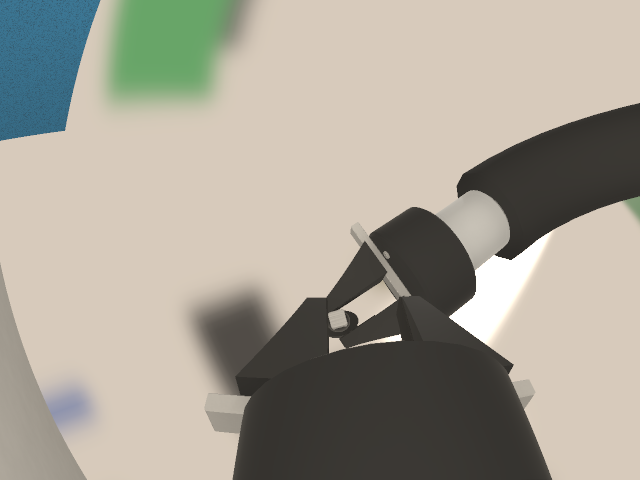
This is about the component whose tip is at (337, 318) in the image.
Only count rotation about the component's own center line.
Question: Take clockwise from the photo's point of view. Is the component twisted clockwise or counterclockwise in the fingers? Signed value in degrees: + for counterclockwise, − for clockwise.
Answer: -18
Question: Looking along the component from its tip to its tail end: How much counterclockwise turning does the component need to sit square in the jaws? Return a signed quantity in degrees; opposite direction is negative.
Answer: 18
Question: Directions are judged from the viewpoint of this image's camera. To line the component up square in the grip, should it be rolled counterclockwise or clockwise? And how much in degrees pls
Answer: 18° counterclockwise
